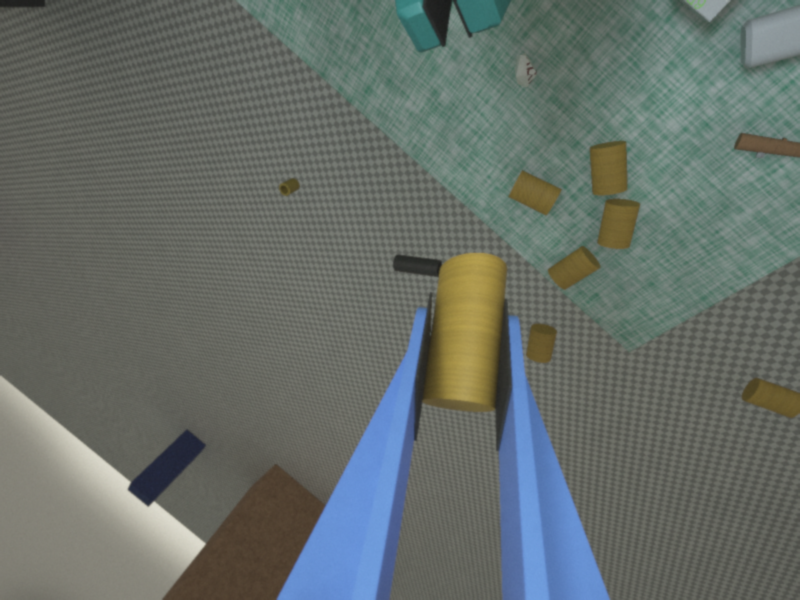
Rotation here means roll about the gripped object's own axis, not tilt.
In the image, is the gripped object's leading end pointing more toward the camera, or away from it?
Away

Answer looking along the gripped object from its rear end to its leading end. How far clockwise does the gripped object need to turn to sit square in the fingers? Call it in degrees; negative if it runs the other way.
-17
